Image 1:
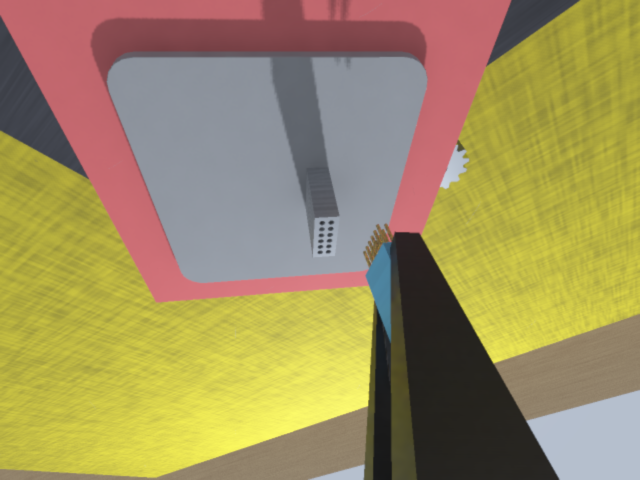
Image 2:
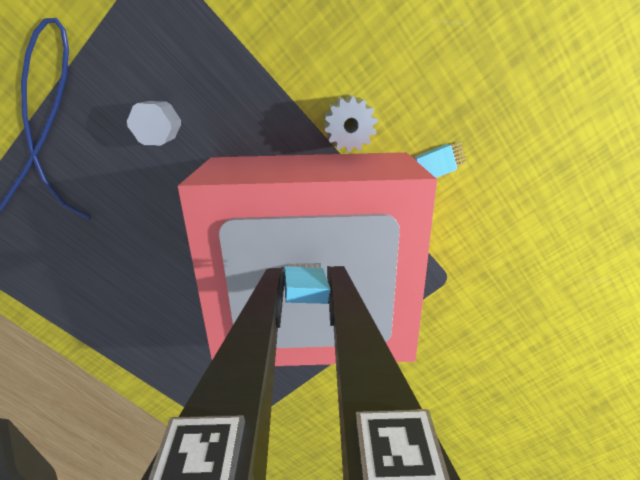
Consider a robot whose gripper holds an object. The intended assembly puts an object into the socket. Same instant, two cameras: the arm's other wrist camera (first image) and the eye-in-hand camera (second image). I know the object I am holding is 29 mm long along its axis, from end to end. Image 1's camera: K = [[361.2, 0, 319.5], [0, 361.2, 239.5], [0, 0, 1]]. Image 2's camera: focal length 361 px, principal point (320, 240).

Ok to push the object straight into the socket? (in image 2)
No. Swing the object's back end 5° left and 8° to the far side, pivoting on its tip. Roll it 7° counterclockwise, as seen from its back end. Move the object 1 mm right and 14 mm to the far side. Then push it straight in.

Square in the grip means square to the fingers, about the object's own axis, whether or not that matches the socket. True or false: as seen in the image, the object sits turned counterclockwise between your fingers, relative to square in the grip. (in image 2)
False

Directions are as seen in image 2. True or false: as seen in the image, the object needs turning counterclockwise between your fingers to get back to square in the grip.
True
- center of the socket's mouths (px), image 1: (325, 238)
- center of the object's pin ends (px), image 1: (374, 238)
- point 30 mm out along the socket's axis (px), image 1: (342, 332)
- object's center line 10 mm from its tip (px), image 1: (386, 267)
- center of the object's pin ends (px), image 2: (302, 267)
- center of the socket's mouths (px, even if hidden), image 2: (303, 292)
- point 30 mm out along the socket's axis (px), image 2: (302, 335)
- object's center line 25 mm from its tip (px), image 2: (307, 291)
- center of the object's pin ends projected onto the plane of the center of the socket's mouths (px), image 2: (302, 266)
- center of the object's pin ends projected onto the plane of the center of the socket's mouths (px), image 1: (373, 235)
